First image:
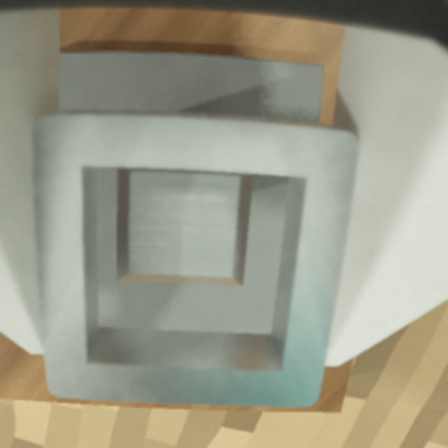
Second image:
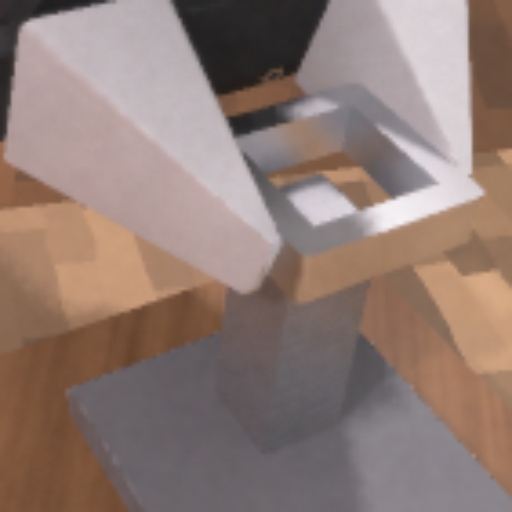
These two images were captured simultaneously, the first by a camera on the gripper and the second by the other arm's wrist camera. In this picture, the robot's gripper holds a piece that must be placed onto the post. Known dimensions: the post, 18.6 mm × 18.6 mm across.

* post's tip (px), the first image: (182, 225)
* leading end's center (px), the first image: (189, 248)
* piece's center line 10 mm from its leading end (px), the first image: (189, 274)
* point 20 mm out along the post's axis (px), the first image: (180, 279)
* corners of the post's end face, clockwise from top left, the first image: (130, 170), (240, 176), (231, 277), (128, 272)
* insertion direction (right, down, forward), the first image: [-0.03, -0.43, 0.90]
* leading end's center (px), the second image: (325, 208)
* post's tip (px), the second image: (310, 207)
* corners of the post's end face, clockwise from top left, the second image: (253, 195), (320, 173), (368, 220), (298, 244)
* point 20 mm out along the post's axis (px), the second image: (326, 114)
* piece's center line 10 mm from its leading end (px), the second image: (333, 162)
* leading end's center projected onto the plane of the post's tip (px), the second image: (323, 215)
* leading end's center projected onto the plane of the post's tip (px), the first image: (189, 244)
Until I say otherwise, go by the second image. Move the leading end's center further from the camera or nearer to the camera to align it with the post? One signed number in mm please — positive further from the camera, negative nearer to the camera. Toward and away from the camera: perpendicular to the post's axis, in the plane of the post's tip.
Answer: 1.4
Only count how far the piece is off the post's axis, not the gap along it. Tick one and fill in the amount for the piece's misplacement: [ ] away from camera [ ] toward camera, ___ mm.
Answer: Toward camera, 1.4 mm
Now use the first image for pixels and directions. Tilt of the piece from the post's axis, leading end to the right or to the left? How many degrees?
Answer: 0°
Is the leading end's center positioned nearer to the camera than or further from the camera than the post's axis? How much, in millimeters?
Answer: further, 2.7 mm
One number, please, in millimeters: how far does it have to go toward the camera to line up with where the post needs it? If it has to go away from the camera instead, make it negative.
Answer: +2.7 mm
